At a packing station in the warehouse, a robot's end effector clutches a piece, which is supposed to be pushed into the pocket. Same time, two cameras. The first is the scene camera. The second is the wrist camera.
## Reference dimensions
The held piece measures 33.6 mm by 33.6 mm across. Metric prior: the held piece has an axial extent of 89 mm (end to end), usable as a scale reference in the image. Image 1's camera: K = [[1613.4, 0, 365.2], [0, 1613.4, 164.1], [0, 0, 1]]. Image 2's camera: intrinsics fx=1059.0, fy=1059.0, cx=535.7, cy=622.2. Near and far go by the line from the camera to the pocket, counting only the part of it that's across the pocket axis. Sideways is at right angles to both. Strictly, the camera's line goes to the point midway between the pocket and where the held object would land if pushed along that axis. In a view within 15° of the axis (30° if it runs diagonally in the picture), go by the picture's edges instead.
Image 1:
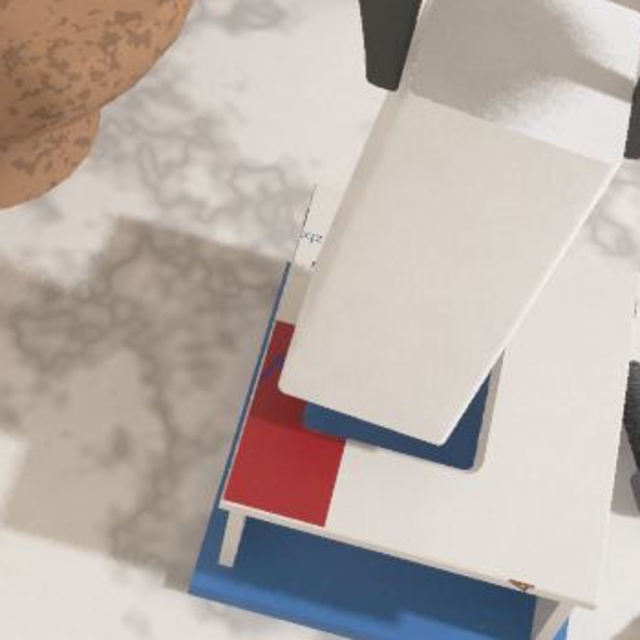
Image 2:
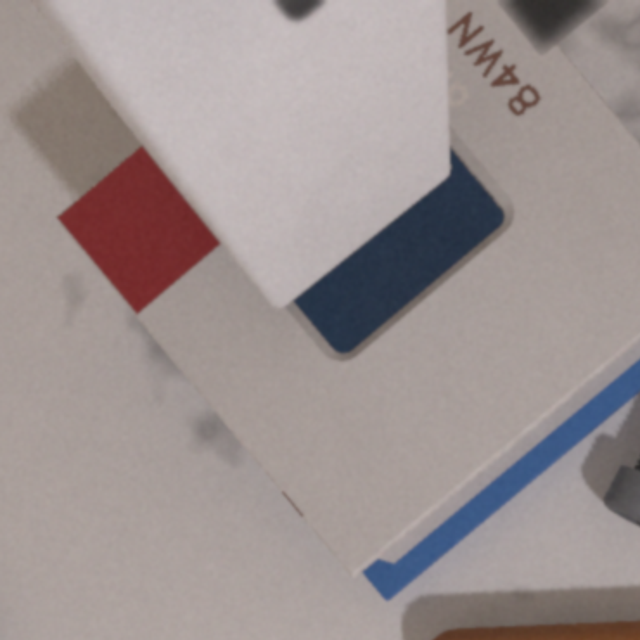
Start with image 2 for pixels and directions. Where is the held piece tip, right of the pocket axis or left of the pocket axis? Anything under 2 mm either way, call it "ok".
Left
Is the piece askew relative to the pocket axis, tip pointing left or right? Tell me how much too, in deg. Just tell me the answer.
3° left
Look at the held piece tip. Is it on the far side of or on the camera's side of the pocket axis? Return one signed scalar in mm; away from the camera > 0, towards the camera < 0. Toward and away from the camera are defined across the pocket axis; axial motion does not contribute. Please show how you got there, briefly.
Image 2: tip at x=292, y=148, pocket at x=353, y=200
Image 1: tip at x=379, y=347, pocket at x=405, y=371
Let g be the gap along the axis, d the offset away from image 2's camera, and s the offset to the right in image 2
s ≈ -4.6 mm
In image 2 it looks 9.8 mm out along the axis: 0.39 g + 0.92 d + 0.03 s = 9.8
In image 1 it looks 2.6 mm out along the axis: 0.52 g + 0.09 d + 0.85 s = 2.6
Solving: g = 11.5 mm, d = 5.9 mm
Answer: 5.9
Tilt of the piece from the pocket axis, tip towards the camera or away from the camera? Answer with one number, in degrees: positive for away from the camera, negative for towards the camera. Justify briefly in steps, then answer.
If it were straight, the piece would be seen about 27° from end-on
It's seen about 22° from end-on
Its top leans 27 - 22 = 5° towards the camera, so its tip points away from the camera
Answer: 5
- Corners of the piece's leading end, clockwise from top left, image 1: x=318, y=252, x=475, y=307, x=444, y=447, x=276, y=390
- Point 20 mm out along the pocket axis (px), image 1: x=424, y=319
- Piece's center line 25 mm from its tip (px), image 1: x=414, y=278
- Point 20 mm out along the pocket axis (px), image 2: x=326, y=144
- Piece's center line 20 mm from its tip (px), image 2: x=268, y=88
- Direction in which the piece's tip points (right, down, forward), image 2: [-0.07, -0.06, 1.00]
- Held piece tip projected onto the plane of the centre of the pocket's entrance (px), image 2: x=310, y=180
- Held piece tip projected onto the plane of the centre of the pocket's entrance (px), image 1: x=369, y=375
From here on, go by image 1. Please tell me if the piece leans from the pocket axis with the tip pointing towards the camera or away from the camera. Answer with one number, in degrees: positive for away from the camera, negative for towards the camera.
-2
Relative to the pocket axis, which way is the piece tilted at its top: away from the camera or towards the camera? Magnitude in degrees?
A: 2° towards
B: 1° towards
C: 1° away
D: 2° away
D
